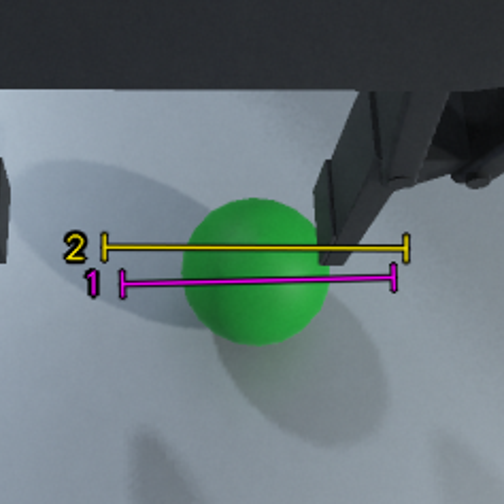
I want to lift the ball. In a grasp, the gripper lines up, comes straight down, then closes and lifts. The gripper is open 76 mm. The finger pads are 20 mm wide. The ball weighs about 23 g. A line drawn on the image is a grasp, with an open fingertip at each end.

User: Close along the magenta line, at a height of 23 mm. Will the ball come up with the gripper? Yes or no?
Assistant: Yes
